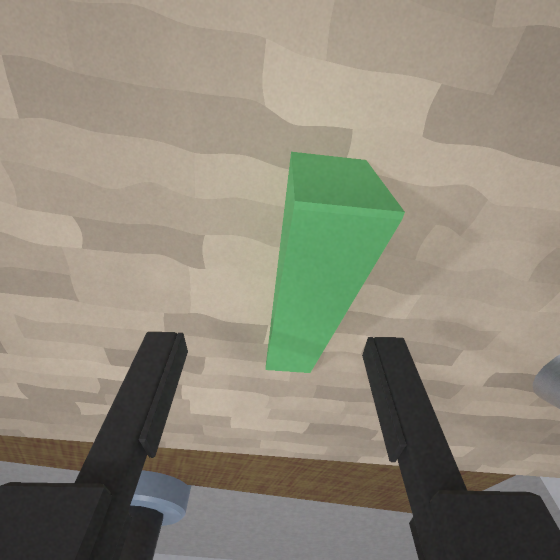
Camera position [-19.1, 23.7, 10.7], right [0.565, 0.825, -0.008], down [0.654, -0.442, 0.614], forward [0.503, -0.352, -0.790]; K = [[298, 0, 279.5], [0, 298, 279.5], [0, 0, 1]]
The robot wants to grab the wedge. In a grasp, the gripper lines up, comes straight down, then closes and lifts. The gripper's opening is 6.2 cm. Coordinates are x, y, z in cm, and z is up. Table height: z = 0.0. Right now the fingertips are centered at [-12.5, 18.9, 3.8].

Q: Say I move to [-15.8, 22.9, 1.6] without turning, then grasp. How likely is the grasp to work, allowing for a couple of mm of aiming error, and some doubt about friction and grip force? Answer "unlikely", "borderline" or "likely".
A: likely
